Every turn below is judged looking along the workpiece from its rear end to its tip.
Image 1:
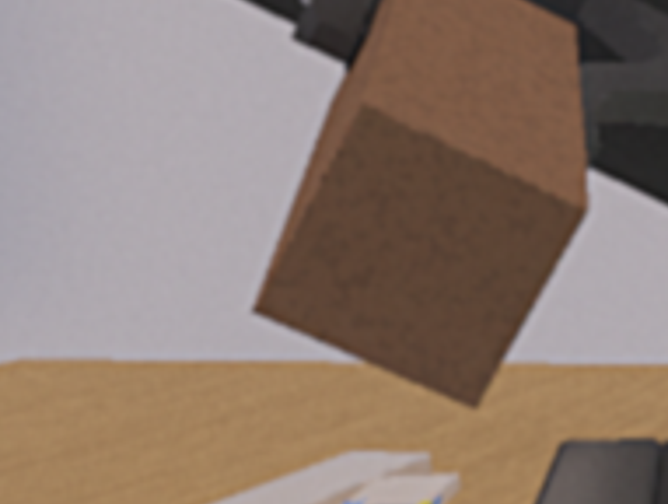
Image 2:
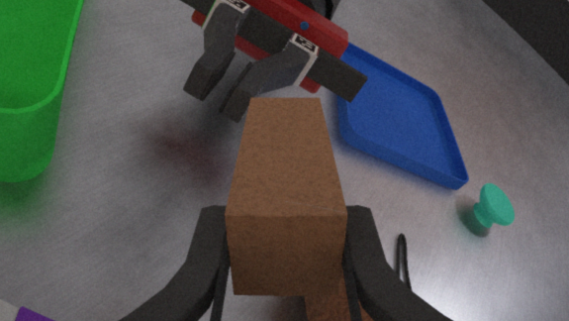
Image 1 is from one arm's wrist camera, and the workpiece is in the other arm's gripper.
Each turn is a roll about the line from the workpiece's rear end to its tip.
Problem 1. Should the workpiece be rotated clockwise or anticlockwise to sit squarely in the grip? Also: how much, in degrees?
0.0 deg
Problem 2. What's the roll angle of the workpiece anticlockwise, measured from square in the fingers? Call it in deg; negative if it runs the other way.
0.0
